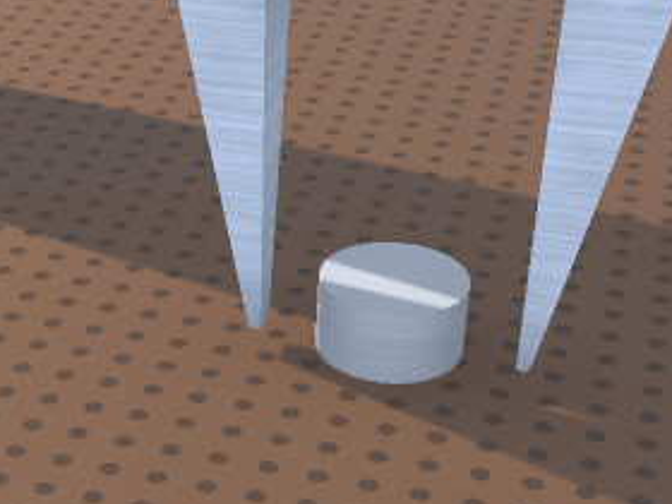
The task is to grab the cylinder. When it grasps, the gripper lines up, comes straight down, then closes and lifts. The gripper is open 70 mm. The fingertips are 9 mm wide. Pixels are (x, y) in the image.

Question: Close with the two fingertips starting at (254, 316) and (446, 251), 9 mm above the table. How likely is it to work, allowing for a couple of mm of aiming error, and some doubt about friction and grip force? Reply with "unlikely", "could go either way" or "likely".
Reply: unlikely
